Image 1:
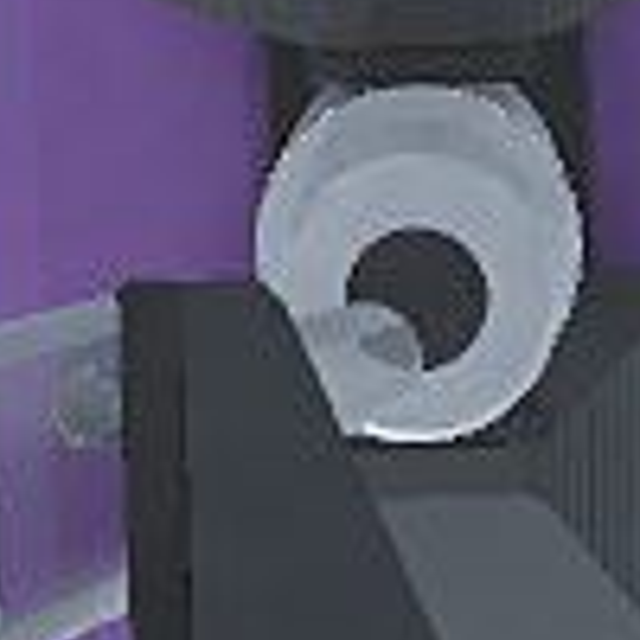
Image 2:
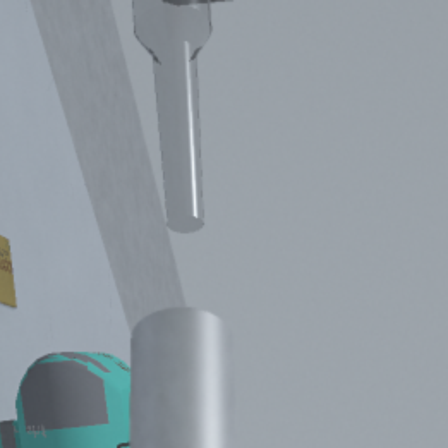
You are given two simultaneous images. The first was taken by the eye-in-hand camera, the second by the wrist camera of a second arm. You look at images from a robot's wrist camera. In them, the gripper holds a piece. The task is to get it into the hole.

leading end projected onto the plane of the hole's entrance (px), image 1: (372,319)

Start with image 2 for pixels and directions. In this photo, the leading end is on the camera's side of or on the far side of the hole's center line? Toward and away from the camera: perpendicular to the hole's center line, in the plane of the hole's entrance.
camera's side
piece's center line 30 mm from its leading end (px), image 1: (72,466)
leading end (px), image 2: (185,224)
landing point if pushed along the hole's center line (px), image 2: (186,327)

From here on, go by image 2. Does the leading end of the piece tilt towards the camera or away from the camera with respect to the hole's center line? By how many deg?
away, 15 degrees

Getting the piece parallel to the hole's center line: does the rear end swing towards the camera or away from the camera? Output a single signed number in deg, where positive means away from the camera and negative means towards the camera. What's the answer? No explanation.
+15
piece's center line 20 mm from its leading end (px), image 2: (175,61)

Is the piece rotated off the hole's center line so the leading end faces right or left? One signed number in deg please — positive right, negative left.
+3
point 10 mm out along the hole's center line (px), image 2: (181,265)
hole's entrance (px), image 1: (416,299)
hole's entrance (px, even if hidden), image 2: (182,337)
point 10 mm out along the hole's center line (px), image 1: (415,326)
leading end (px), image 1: (367,361)

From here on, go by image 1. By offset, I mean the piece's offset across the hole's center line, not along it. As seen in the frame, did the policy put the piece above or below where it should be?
Below
